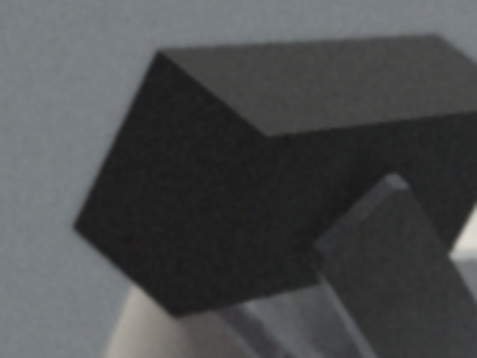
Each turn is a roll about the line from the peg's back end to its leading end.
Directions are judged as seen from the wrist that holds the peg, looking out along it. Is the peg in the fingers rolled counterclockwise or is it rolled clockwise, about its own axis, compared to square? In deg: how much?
5° clockwise
